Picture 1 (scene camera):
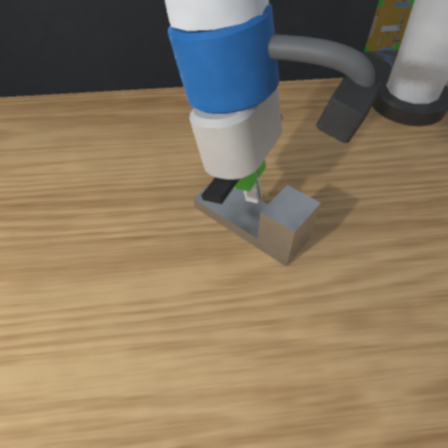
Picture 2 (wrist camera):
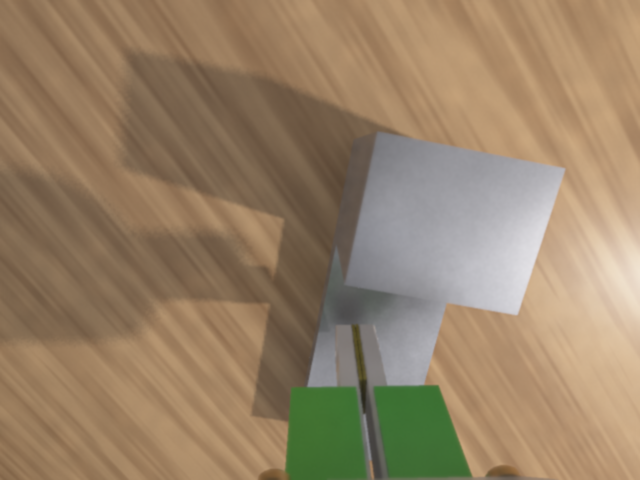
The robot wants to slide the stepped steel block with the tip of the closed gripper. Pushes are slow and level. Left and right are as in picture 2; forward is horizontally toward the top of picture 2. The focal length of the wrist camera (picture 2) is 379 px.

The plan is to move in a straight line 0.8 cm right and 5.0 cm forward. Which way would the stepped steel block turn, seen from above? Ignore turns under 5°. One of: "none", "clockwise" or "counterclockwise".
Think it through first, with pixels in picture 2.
The push goes from (354, 340) to (387, 162).
In picture 2, it goes mostly up.
The center of mass is at (396, 273). Projected to the push's height, it's at (401, 280).
The push's line passes left of the center of mass.
Pushing up, left of the center of mass, turns it clockwise.
Answer: clockwise

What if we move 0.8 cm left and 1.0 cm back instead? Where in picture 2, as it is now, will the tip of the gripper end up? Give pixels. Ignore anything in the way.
(325, 371)

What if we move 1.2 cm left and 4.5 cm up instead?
(311, 469)
